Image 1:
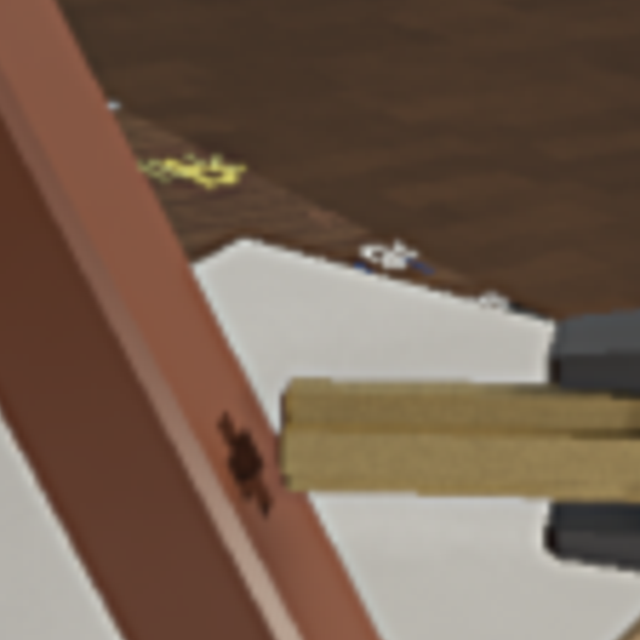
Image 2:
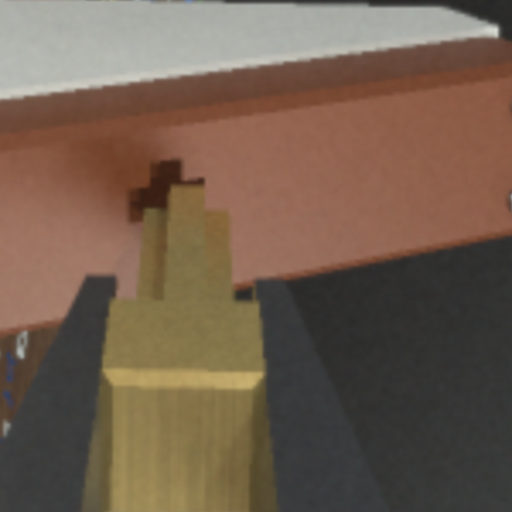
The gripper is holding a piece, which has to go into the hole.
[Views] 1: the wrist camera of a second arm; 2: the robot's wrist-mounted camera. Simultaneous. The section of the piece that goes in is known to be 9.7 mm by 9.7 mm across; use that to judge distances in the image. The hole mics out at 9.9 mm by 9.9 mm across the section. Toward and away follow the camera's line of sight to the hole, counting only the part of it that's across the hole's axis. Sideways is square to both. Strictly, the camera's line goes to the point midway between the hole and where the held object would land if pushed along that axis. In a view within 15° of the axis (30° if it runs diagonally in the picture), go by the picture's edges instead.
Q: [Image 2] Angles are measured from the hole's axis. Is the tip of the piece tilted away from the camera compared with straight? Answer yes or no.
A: yes
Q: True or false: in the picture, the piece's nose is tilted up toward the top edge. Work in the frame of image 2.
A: True
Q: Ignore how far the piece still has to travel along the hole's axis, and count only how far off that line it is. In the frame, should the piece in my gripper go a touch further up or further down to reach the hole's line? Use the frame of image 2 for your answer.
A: up
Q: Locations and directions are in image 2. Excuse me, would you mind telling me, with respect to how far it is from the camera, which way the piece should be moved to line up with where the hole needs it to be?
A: Nearer the camera
